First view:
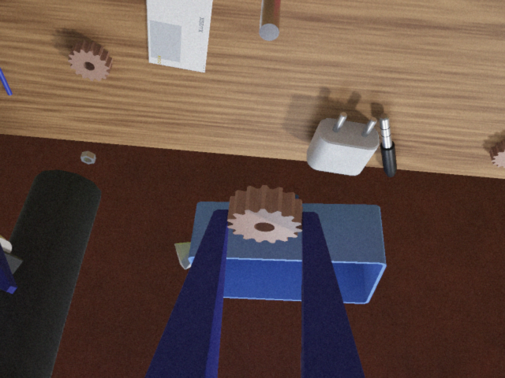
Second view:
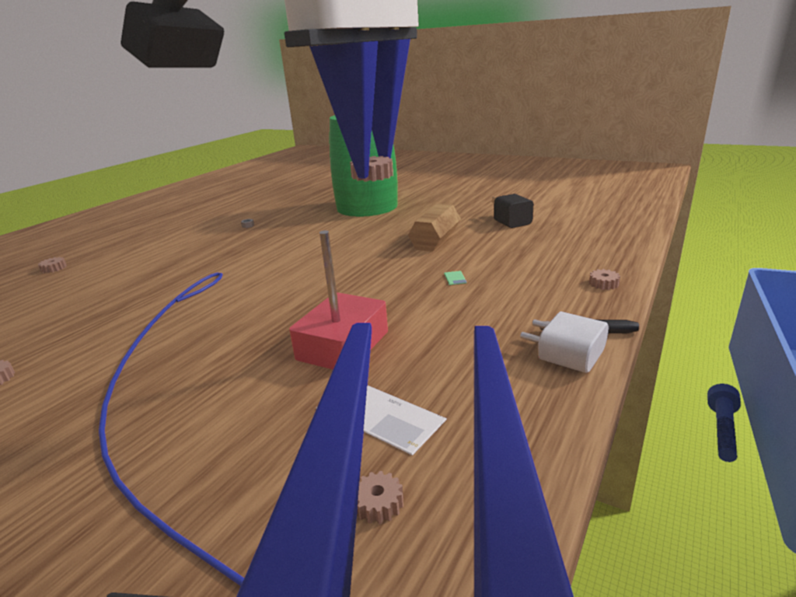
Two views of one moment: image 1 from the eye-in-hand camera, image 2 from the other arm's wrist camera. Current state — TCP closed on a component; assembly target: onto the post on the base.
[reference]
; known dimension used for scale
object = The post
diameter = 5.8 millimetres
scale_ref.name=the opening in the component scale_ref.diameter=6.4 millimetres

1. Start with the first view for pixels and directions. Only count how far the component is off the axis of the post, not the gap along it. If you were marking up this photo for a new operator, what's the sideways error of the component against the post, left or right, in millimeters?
Right, 2.4 mm

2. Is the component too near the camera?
No

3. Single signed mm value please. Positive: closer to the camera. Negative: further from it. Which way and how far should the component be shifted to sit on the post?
36.4

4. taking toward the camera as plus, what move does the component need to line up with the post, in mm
+36.4 mm
